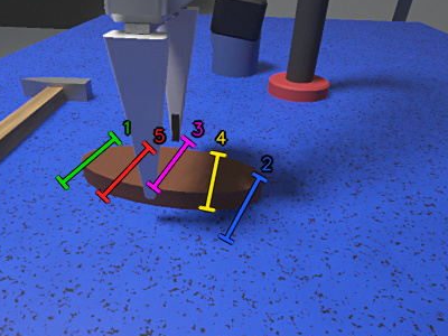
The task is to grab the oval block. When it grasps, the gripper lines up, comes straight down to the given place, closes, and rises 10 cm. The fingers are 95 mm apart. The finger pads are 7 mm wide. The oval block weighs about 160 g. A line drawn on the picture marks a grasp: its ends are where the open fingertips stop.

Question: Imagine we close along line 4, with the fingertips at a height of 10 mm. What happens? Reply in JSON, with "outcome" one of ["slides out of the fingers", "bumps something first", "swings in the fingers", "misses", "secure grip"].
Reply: {"outcome": "secure grip"}
